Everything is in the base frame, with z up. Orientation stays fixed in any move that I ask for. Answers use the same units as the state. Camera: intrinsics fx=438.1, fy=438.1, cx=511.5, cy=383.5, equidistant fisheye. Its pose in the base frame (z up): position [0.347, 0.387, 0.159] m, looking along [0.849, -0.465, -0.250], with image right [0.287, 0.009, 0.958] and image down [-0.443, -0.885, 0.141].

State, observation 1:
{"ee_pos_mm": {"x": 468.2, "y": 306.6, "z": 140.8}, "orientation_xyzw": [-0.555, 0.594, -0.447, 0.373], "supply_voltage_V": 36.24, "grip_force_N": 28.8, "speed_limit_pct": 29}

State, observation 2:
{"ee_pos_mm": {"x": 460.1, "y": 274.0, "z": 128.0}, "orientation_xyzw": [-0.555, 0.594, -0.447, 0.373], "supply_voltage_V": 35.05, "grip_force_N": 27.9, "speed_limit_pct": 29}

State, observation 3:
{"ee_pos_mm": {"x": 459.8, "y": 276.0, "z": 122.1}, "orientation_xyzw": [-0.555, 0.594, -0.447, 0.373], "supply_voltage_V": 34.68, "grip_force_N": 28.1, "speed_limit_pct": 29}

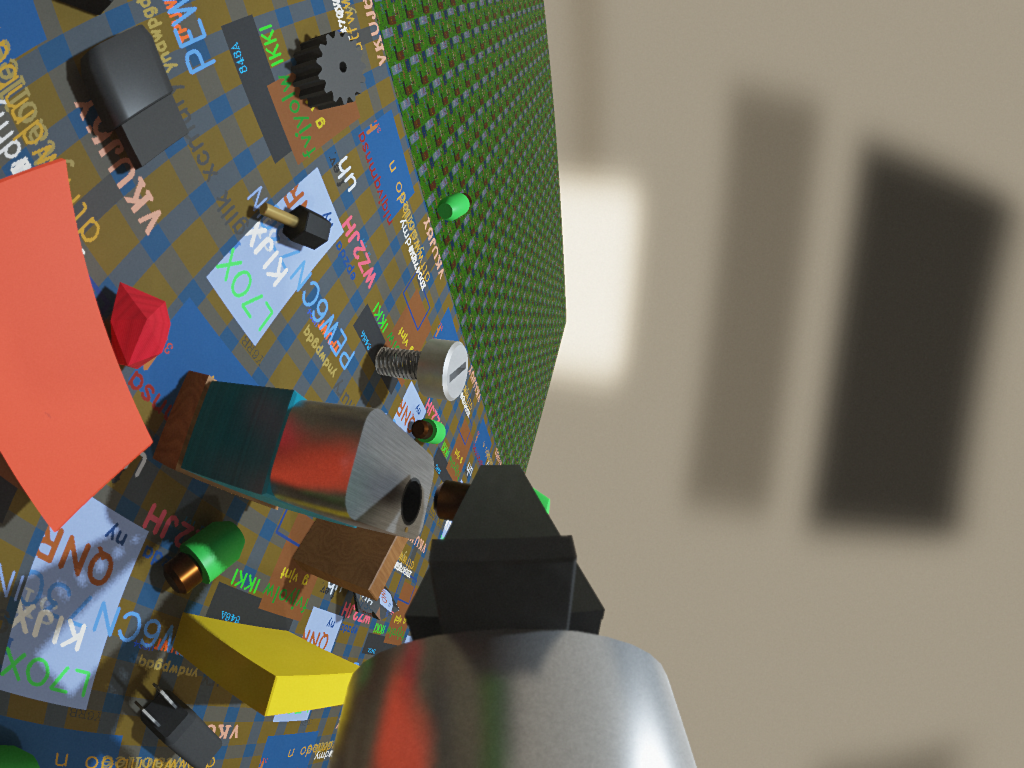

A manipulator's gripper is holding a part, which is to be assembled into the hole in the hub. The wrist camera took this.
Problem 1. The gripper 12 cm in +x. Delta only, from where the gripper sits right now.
{"x": 120.0, "y": 0.0, "z": 0.0}

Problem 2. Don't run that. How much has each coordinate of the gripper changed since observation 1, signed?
{"x": -8.4, "y": -30.6, "z": -18.7}

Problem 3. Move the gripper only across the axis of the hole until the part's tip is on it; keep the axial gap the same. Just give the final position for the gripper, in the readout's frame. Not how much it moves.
{"x": 454.0, "y": 277.7, "z": 122.4}
